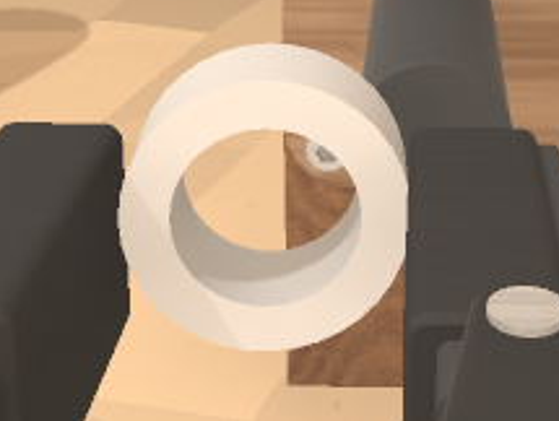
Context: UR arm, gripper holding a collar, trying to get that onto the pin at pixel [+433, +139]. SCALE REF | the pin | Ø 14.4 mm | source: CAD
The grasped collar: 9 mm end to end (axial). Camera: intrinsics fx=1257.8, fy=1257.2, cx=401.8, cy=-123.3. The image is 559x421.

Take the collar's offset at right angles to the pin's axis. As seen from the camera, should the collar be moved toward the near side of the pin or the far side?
near
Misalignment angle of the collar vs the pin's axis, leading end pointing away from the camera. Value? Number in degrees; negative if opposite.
1
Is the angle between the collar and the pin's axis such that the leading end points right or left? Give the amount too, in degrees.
left, 4 degrees
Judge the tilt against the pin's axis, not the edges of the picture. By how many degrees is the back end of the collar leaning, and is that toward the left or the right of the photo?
4°, toward the right.
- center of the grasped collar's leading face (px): (271, 170)
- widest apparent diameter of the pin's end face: 159 px
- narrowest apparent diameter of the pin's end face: 147 px
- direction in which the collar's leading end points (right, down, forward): [-0.05, -0.20, 0.98]
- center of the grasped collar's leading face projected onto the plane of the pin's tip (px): (279, 140)
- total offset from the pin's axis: 14 mm
